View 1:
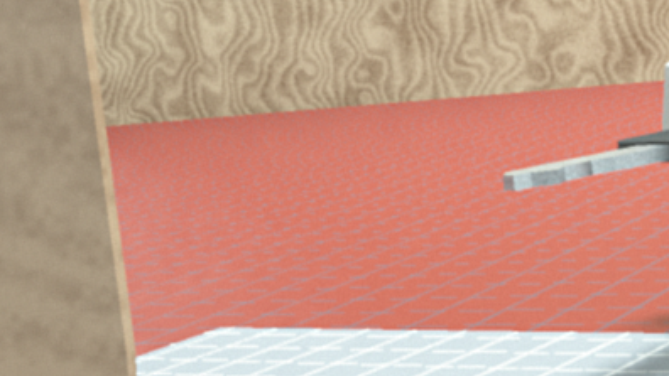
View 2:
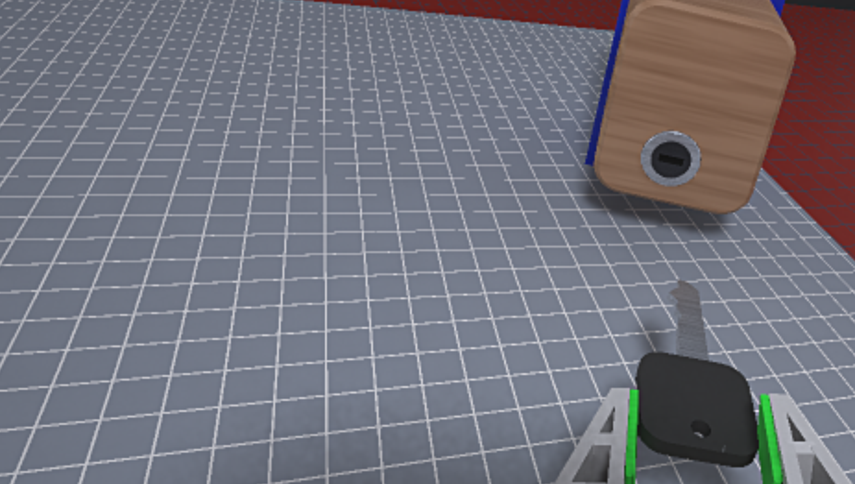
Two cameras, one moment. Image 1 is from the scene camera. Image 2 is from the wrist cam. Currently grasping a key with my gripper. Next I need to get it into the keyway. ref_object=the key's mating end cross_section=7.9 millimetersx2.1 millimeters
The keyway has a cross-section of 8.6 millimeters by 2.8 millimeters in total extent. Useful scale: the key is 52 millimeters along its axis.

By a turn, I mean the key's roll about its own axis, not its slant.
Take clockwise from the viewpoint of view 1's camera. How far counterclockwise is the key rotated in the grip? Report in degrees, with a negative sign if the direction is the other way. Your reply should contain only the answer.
13
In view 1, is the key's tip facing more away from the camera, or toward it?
Toward
